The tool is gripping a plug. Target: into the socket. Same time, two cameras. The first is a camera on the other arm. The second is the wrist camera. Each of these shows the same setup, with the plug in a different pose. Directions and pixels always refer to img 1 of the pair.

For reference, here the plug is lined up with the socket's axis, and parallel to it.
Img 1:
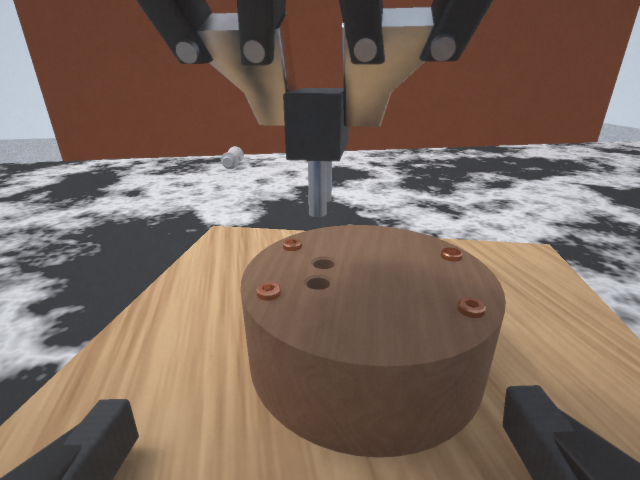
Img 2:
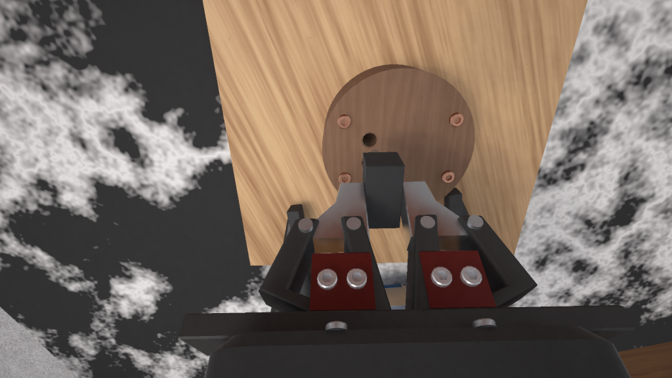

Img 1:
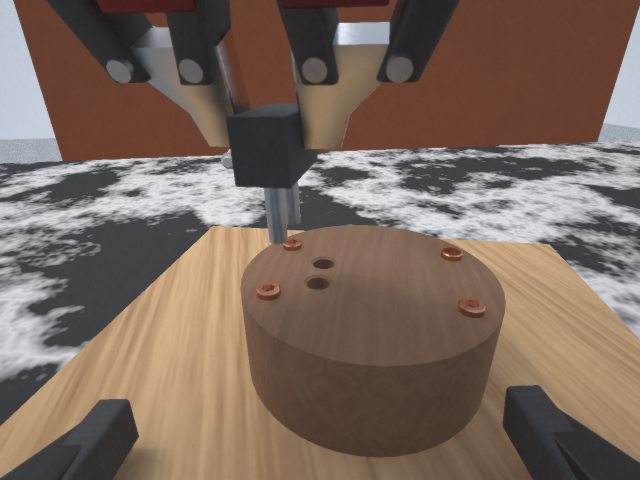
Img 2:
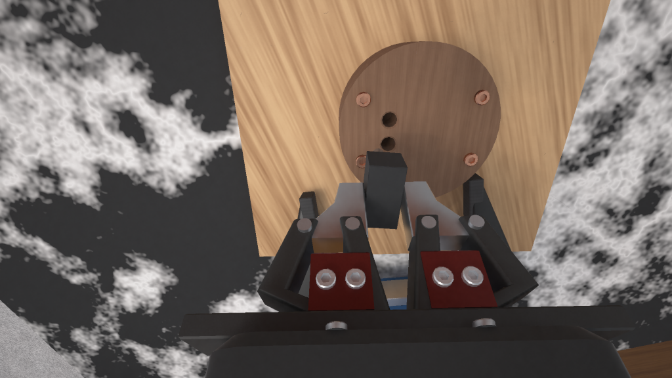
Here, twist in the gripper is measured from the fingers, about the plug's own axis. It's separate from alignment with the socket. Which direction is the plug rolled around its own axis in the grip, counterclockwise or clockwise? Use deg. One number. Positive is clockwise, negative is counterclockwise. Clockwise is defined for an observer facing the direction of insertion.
4

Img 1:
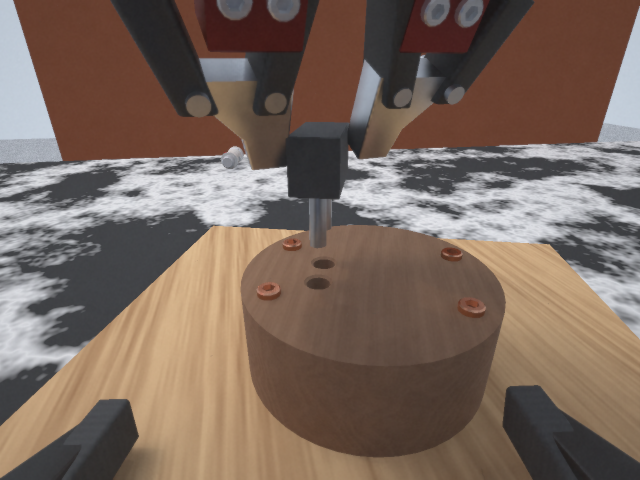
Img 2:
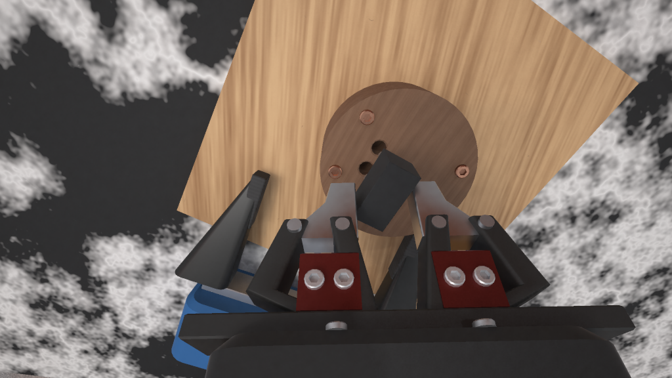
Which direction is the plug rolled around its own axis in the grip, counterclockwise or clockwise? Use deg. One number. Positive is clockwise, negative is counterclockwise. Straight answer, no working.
30
